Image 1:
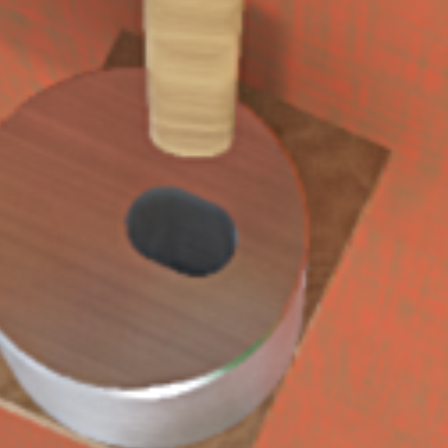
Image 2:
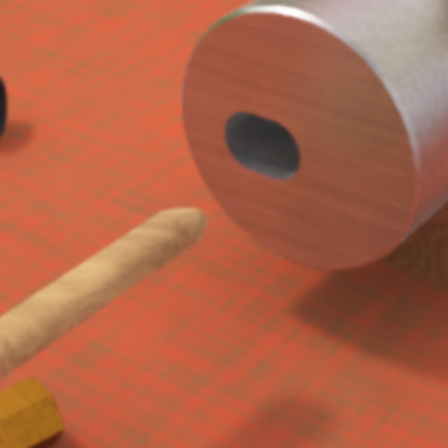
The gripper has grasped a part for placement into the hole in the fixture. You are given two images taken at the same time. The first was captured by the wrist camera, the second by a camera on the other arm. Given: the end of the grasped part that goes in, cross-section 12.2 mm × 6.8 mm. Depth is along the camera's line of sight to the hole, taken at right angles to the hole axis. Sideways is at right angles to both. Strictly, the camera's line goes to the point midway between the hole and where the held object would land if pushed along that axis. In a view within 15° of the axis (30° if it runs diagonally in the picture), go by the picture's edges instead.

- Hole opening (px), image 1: (181, 231)
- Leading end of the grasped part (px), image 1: (191, 143)
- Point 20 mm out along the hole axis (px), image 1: (175, 181)
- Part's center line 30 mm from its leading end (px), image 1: (192, 44)
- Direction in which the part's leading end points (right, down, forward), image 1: [-0.14, 0.18, 0.97]
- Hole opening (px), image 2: (261, 145)
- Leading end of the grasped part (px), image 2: (193, 217)
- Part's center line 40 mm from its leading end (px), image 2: (45, 317)
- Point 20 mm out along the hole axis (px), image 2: (201, 187)
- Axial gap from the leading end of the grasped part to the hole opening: 22.5 mm
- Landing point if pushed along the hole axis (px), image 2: (260, 169)
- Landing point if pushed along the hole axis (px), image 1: (197, 203)
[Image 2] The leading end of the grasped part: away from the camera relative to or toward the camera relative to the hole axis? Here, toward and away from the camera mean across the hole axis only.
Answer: Away
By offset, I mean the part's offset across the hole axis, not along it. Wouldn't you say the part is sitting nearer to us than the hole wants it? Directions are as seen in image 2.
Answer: No
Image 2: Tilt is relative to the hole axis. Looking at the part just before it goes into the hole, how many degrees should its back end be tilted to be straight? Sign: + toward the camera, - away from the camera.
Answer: +3°
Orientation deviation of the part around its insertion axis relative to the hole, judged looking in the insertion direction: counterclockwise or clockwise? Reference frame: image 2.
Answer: counterclockwise
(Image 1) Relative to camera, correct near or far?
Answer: Near
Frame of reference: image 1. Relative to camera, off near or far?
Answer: Far
